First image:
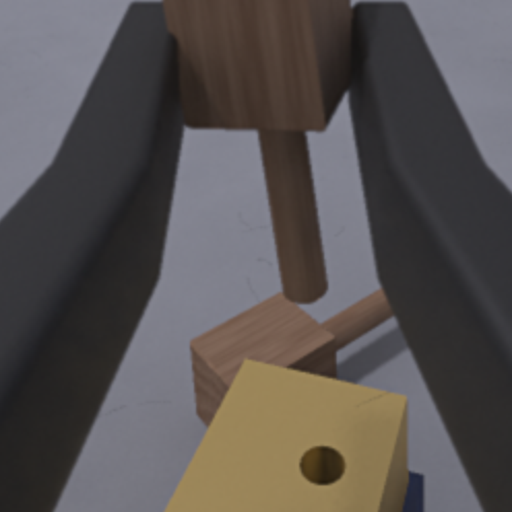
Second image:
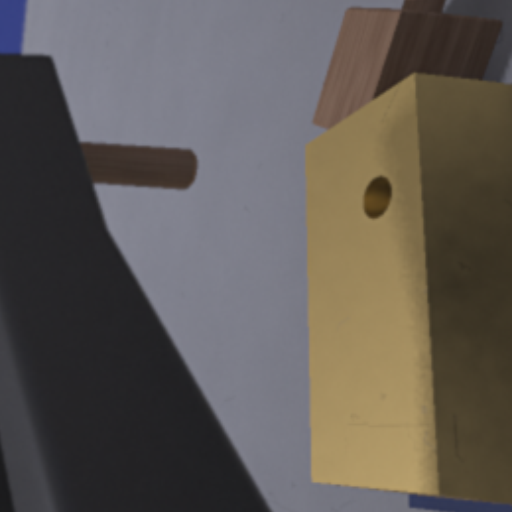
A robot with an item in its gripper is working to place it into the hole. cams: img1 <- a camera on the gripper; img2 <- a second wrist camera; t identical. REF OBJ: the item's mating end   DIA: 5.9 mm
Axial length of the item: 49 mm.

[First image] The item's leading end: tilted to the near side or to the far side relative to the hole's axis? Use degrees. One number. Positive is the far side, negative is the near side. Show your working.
If it were straight, the item would be seen about 53° from end-on
It's seen about 53° from end-on
Its tail end leans 53 - 53 = 0°
Answer: 0

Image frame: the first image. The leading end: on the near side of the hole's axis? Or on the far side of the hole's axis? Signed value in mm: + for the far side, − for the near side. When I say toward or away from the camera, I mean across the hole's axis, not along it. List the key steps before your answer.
The first image: leading end at (306, 292), hole at (322, 465)
The second image: leading end at (192, 169), hole at (376, 197)
Let g be the gap along the axis, d the offset away from the first image's camera, and s the offset to the right in the first image
s ≈ -1.0 mm
In the first image it looks 18.8 mm out along the axis: 0.68 g + 0.73 d = 18.8
In the second image it looks -0.9 mm across the axis (down is positive): -0.75 d - 0.67 s = -0.9
Solving: g = 25.4 mm, d = 2.1 mm
Answer: 2.1

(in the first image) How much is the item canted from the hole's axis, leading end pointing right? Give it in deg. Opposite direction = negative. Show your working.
Leading end at (306, 292)
30 mm back along its center line: (273, 77)
If it were straight, that would be at (294, 76)
The difference has a component of 21.1 px left
At about 8.38 px/mm, that's 21.1 / 8.38 = 2.5 mm
Its tail end leans asin(2.5 / 30) = 5° that way, so its leading end points right
Answer: 5

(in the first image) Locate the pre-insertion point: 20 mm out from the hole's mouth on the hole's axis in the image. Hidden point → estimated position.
(316, 339)

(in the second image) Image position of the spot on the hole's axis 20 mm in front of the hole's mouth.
(235, 181)

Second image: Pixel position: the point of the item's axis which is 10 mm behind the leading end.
(121, 164)

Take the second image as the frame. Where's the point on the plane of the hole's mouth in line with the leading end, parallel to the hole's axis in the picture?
(368, 190)

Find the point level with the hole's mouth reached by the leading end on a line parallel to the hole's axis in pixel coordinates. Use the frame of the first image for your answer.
(314, 451)

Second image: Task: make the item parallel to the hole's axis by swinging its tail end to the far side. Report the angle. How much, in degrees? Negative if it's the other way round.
-4

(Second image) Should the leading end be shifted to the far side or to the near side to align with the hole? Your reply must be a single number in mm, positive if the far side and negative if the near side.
-2.2

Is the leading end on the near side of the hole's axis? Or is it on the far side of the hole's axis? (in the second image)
Far side
